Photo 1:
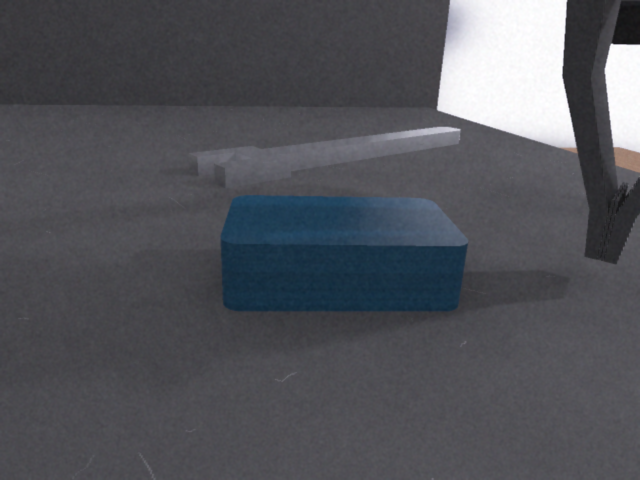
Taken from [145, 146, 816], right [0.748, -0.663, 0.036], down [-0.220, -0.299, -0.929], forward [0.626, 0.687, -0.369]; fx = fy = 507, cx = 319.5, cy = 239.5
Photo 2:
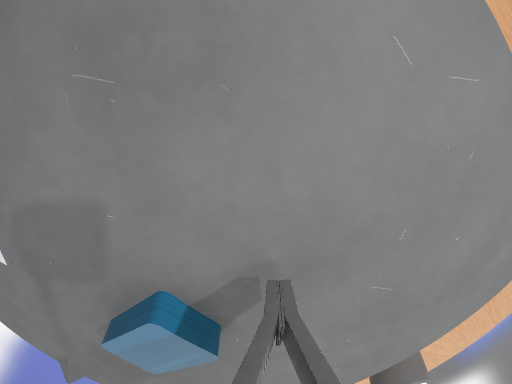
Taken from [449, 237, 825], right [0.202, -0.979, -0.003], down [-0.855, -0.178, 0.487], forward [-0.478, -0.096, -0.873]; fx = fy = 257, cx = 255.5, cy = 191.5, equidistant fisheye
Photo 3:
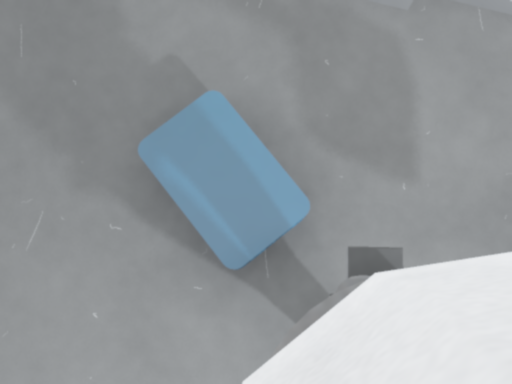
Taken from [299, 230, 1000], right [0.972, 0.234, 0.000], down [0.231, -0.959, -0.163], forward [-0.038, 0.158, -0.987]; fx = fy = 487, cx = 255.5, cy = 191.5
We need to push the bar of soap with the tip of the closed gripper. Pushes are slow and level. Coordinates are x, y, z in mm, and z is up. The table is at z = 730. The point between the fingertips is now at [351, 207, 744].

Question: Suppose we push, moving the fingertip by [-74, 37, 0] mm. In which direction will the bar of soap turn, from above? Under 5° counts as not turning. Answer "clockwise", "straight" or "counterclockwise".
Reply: clockwise

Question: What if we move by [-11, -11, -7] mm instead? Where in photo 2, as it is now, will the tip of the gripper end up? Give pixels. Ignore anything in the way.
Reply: [290, 297]
